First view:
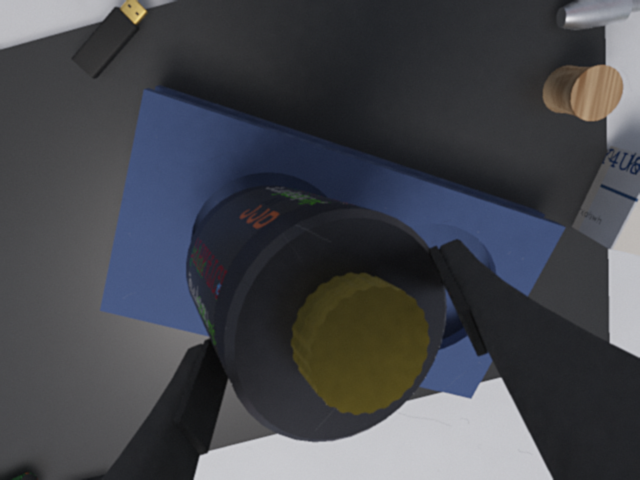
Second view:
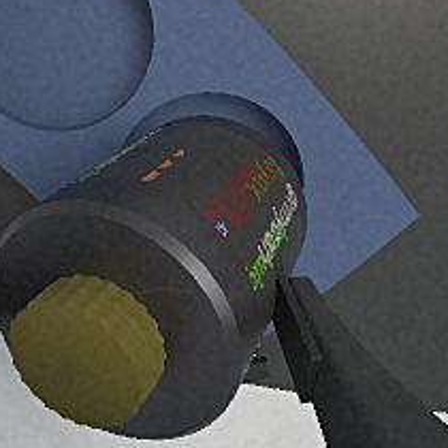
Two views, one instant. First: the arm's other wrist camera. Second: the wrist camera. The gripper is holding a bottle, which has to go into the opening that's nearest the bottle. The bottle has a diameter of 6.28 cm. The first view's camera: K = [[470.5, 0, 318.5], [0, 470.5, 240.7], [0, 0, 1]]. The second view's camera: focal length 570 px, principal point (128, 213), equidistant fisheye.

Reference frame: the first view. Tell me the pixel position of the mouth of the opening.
(270, 248)

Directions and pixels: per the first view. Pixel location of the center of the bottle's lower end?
(266, 264)

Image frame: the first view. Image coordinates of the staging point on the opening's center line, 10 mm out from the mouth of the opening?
(269, 258)

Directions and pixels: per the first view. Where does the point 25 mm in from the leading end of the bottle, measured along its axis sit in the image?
(287, 280)

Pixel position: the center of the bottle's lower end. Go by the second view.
(212, 209)

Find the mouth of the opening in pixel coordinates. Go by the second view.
(209, 186)

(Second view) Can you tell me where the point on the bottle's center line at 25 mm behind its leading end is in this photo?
(183, 242)

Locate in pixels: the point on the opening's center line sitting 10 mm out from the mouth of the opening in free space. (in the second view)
(210, 197)

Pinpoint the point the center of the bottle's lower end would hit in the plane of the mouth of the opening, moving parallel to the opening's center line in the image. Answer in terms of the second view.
(210, 189)

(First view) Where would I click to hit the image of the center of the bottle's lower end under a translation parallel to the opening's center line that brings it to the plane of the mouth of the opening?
(268, 247)

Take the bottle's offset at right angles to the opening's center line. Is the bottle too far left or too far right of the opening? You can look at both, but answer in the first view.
left

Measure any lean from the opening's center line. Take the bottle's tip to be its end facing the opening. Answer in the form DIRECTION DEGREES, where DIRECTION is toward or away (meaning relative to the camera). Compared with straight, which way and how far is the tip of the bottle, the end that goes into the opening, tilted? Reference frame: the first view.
away 12

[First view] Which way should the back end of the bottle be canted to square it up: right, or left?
It should be canted left.

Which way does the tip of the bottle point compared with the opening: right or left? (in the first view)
Left
